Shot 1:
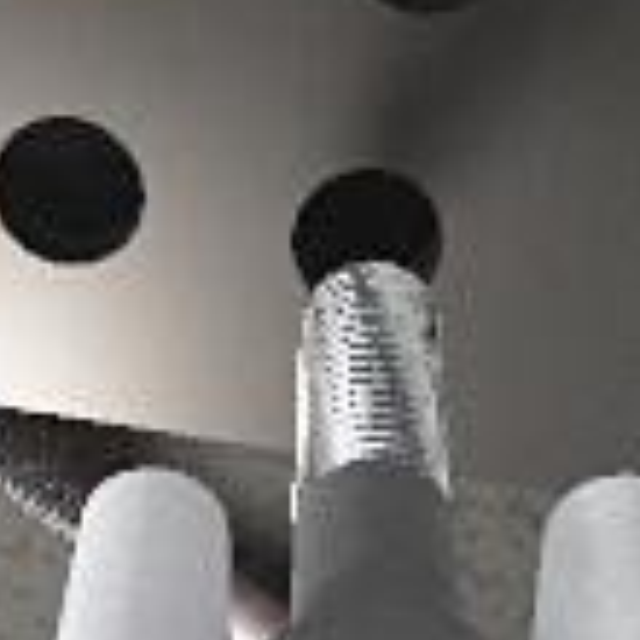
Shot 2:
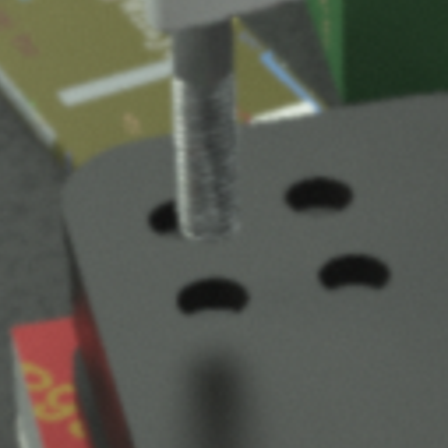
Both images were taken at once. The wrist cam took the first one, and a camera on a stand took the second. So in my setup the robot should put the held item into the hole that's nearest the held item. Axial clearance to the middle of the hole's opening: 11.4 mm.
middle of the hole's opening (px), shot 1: (367, 243)
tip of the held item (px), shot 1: (370, 321)
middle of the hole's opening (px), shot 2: (212, 299)
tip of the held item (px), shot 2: (210, 225)
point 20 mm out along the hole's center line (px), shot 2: (207, 168)
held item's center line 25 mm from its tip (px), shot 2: (203, 57)
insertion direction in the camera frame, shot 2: [0.01, 0.91, 0.42]
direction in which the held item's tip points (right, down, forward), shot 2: [0.01, 0.91, 0.42]
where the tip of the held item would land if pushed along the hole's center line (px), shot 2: (213, 299)
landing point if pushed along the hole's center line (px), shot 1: (368, 243)
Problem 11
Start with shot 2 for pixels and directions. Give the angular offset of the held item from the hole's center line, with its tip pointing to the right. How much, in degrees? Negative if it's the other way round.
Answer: 0
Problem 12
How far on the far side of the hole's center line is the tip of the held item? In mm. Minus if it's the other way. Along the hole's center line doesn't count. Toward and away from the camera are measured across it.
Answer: 0.0
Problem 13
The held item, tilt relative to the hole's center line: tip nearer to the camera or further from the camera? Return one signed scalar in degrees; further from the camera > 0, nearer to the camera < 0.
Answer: 0
